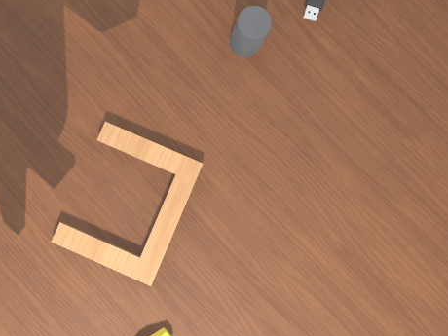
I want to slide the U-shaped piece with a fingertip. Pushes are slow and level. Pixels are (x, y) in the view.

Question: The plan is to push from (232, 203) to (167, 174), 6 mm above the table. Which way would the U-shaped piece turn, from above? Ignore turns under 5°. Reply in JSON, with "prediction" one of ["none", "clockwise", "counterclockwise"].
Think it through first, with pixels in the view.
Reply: In the view, it goes mostly left.
The center of mass is at (139, 207).
The push's line passes above the center of mass.
Pushing left, above the center of mass, turns it counterclockwise.
Answer: {"prediction": "counterclockwise"}
